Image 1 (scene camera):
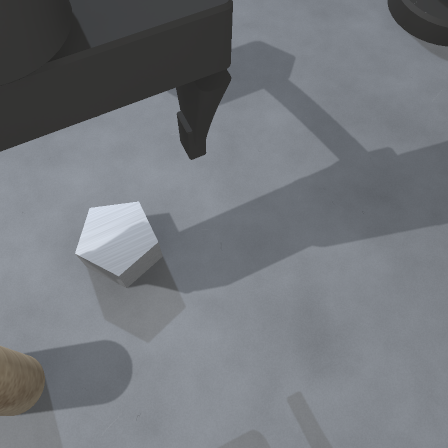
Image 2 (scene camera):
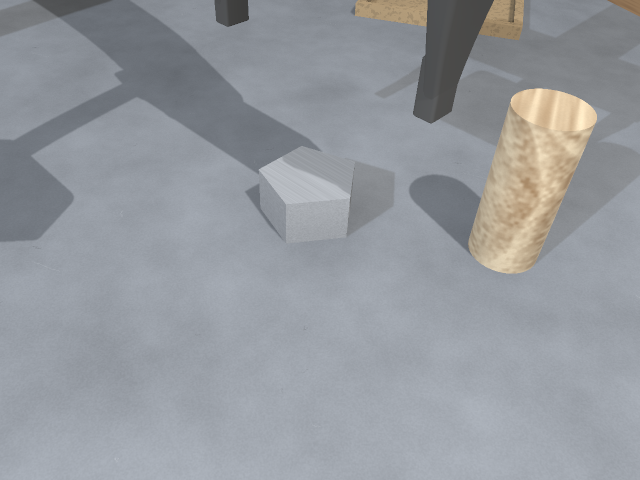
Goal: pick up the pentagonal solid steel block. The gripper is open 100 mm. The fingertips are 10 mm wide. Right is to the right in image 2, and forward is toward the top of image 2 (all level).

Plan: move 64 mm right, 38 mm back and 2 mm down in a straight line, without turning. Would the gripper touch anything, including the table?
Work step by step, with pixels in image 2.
Path of the gripper's tip: (320, 61) to (500, 122)
Height above the table: 81 mm to 78 mm
Nothing is in the way.
Answer: No
